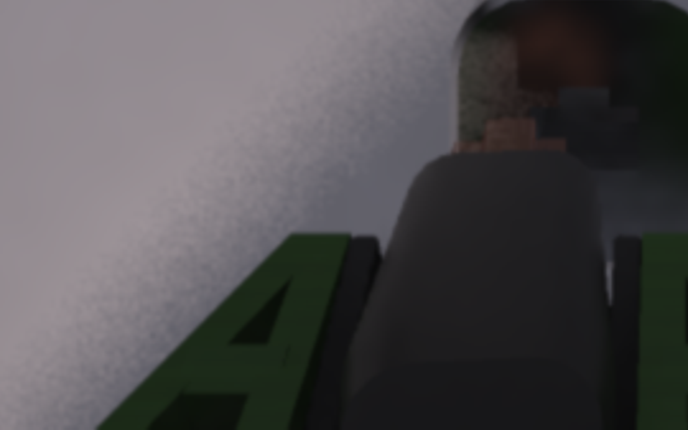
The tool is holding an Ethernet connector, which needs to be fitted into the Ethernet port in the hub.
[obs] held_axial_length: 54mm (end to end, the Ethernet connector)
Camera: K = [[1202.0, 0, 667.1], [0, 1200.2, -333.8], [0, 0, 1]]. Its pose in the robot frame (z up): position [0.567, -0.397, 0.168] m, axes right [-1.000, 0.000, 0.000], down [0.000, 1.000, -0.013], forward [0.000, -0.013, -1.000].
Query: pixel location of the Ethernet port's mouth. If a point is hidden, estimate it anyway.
(584, 138)
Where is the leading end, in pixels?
(510, 171)
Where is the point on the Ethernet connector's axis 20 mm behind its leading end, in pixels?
(500, 247)
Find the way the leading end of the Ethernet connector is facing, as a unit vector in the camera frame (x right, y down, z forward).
[-0.09, 0.09, 0.99]
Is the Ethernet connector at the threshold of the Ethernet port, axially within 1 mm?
no
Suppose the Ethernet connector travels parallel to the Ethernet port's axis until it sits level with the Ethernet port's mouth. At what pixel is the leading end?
(523, 132)
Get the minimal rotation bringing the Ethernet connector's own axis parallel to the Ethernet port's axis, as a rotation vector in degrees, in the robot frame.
[-4, 5, 0]
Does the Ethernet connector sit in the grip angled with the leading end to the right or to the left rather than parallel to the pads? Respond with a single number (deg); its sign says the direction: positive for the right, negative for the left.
-5
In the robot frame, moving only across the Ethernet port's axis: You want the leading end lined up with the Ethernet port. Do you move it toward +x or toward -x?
-x
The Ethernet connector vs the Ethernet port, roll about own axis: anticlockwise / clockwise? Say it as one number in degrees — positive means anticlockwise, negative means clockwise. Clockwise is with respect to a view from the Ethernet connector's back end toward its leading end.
0
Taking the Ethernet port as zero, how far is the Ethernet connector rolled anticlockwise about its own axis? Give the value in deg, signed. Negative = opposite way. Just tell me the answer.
0
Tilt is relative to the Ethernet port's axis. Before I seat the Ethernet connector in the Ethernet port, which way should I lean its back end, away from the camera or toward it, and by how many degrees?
Away from the camera, by 5 degrees.
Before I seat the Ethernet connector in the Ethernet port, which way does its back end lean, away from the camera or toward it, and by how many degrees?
Toward the camera, by 5 degrees.
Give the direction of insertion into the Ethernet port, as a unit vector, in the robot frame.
[0.00, 0.00, -1.00]
